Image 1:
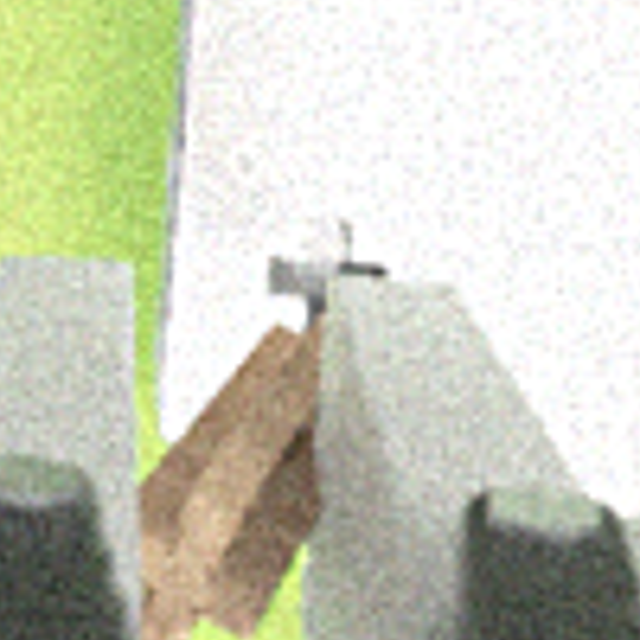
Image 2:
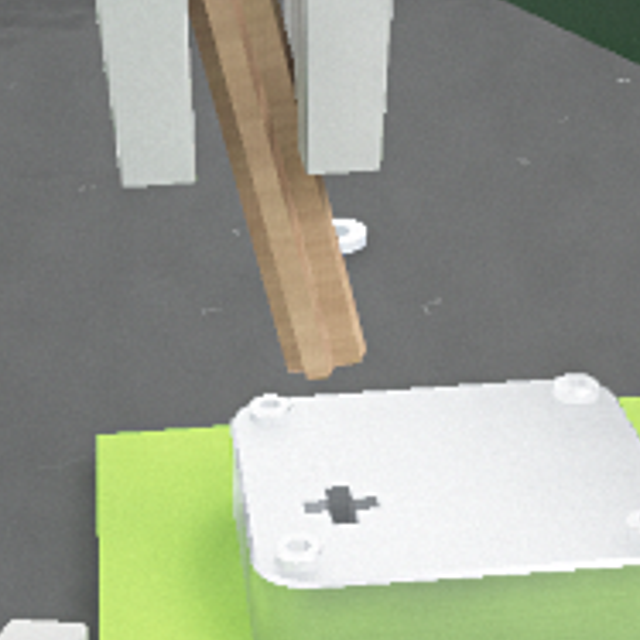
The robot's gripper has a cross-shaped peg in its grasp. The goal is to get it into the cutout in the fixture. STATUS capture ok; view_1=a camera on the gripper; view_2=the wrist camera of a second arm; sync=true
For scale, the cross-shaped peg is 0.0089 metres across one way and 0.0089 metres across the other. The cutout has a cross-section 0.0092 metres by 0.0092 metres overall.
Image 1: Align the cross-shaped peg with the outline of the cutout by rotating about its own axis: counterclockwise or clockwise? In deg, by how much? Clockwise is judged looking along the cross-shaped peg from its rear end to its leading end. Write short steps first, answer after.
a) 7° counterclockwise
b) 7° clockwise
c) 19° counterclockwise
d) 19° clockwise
Across its leading end, its midline runs from (275, 336) to (378, 385)
Matched to the cutout, that would run from (271, 354) to (383, 367)
So it's rolled about 19° clockwise
So: c
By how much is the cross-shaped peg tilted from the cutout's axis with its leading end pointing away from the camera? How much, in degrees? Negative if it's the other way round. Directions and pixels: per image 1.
9
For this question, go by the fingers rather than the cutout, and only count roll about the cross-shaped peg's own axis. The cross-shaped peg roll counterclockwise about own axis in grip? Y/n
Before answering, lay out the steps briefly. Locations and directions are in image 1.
Across its leading end, its midline runs from (275, 336) to (378, 385)
Square in the fingers, that would run from (271, 354) to (383, 367)
So it's rolled about 20° clockwise
So: no
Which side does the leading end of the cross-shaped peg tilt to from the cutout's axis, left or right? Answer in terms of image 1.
right
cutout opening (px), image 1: (328, 281)
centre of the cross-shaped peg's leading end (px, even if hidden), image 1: (326, 361)
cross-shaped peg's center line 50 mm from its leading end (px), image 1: (187, 570)
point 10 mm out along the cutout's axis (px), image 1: (339, 321)
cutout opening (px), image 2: (341, 503)
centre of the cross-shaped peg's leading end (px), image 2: (327, 364)
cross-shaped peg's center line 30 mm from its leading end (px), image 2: (260, 110)
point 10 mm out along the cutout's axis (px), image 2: (341, 430)
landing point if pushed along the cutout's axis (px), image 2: (328, 504)
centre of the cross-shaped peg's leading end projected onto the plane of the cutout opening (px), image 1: (306, 282)
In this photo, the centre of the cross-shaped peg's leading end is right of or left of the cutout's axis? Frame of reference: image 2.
left
